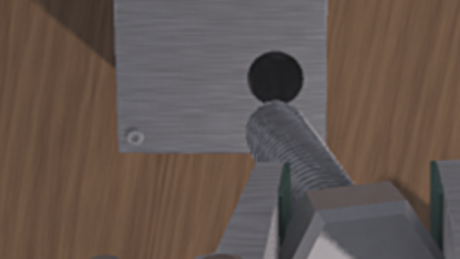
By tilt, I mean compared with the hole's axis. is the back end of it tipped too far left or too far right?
right
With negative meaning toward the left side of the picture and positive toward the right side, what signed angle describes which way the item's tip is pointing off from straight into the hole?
-10°
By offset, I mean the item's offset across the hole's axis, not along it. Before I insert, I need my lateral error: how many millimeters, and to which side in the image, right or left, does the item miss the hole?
1.5 mm, right
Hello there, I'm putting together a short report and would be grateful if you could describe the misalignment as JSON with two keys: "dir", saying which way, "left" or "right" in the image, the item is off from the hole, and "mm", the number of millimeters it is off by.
{"dir": "right", "mm": 1.5}
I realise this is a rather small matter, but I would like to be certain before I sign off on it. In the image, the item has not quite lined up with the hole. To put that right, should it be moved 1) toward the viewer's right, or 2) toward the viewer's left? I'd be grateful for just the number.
2
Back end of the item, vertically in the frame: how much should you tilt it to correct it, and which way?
3°, down
